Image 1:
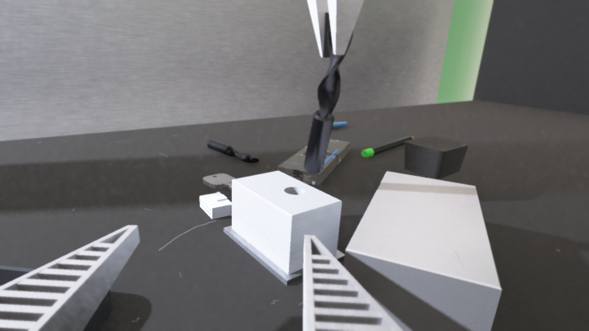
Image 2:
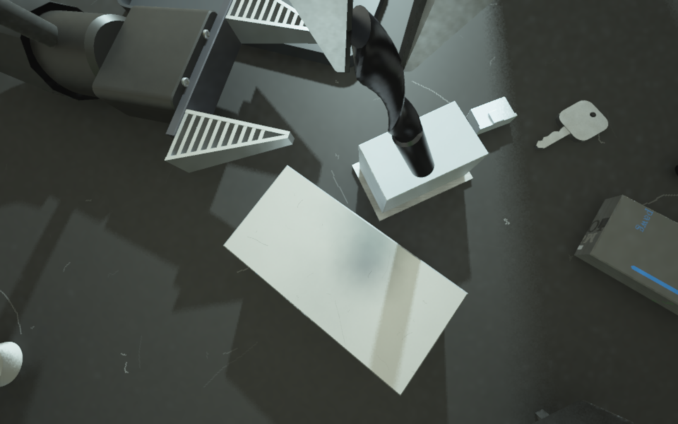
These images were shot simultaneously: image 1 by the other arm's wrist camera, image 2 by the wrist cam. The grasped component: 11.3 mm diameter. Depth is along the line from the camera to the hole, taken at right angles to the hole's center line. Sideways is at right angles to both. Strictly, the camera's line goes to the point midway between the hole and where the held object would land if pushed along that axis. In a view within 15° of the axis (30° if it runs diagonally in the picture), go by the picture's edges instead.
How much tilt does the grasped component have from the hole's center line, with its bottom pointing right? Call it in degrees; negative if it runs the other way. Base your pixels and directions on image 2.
18.6

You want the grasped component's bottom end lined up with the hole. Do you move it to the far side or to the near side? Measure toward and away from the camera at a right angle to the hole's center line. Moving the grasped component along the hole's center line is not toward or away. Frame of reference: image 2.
Far side

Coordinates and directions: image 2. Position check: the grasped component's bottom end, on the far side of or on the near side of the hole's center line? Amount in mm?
Near side, 9.3 mm
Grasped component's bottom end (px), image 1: (313, 168)
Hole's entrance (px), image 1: (294, 190)
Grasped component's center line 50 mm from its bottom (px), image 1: (328, 90)
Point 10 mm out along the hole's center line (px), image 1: (295, 174)
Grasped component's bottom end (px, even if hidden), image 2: (422, 167)
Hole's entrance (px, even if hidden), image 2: (417, 159)
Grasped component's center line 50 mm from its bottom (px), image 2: (397, 111)
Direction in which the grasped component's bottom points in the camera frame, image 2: [0.45, 0.20, 0.87]
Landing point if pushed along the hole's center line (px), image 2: (416, 176)
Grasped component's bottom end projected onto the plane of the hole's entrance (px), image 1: (311, 190)
